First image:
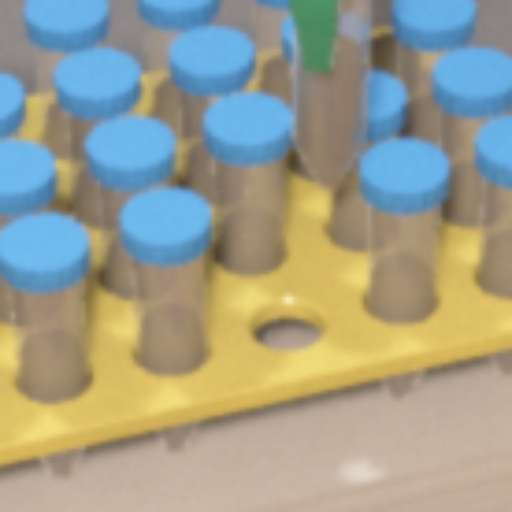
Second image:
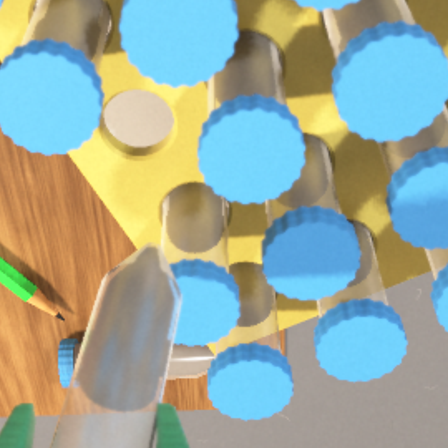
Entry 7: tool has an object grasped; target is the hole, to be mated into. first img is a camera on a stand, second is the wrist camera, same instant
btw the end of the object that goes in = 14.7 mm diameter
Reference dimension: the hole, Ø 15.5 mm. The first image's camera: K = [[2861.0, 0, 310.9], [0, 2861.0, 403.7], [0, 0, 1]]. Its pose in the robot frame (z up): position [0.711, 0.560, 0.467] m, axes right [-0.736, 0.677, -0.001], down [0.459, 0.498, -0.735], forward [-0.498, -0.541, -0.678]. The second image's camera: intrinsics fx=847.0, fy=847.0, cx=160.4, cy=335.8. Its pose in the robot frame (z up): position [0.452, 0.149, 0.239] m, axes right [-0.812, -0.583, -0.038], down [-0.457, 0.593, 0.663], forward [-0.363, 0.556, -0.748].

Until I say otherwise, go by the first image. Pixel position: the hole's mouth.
[287, 324]

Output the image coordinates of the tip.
[327, 184]

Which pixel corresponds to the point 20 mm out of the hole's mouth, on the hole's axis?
[286, 249]

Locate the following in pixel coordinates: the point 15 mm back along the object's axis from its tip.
[329, 130]

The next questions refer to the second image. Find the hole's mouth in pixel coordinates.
[137, 125]

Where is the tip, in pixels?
[152, 250]

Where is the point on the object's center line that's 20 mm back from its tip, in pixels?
[134, 321]

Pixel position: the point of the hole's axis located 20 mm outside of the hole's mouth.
[131, 174]

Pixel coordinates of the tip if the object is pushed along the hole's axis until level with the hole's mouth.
[159, 157]

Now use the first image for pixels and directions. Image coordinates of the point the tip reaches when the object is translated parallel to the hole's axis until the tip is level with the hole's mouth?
[327, 314]

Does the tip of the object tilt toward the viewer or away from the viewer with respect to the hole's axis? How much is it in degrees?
7° away

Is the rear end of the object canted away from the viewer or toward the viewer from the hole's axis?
Toward

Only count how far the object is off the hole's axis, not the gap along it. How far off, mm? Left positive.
-8 mm

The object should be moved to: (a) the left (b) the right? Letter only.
a

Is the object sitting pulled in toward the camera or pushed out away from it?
Pushed out away from the camera, 3 mm.

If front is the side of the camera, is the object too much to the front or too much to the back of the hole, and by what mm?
Too much to the back, 3 mm.

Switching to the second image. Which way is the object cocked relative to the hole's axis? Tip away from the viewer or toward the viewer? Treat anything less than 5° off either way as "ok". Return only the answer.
ok

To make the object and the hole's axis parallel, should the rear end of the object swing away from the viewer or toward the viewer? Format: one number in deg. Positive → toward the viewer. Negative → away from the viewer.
+3

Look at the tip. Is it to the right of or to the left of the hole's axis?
Right
